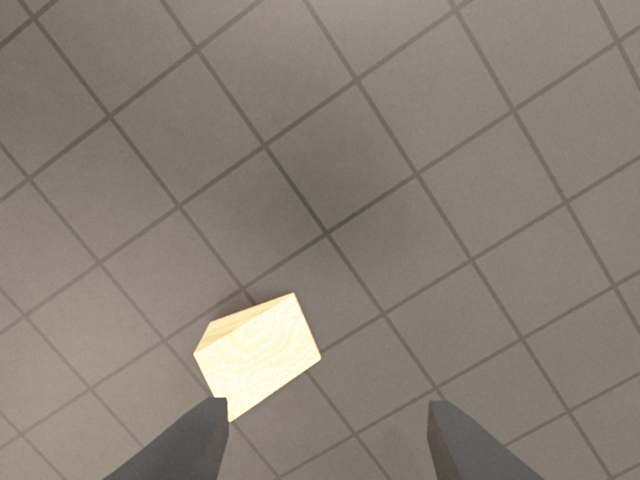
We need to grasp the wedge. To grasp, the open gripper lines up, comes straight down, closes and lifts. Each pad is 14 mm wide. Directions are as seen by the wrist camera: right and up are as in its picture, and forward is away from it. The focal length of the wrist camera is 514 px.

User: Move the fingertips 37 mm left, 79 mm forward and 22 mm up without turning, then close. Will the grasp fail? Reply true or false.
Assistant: true

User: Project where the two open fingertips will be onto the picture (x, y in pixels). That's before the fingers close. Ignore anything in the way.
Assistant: [178, 309] and [310, 310]

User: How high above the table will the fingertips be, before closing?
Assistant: 19 mm
